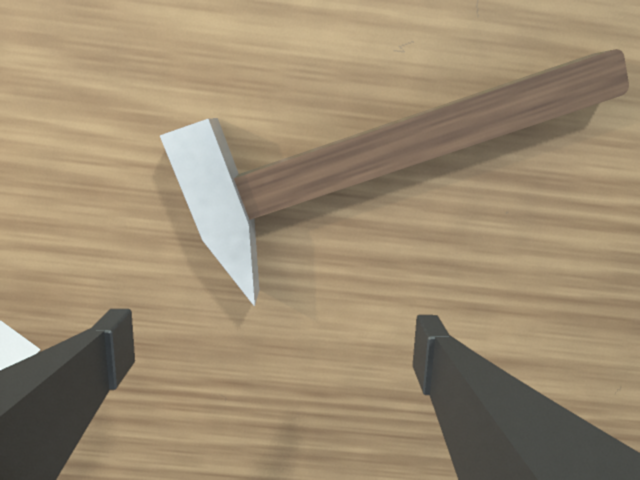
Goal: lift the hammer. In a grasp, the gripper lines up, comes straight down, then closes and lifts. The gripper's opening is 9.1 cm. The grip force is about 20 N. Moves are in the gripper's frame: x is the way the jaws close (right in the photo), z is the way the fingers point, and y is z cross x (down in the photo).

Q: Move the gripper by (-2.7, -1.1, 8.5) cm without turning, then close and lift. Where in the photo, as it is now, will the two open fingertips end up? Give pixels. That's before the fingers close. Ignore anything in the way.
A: (136, 236) and (325, 241)

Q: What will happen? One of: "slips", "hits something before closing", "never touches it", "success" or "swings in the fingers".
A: success
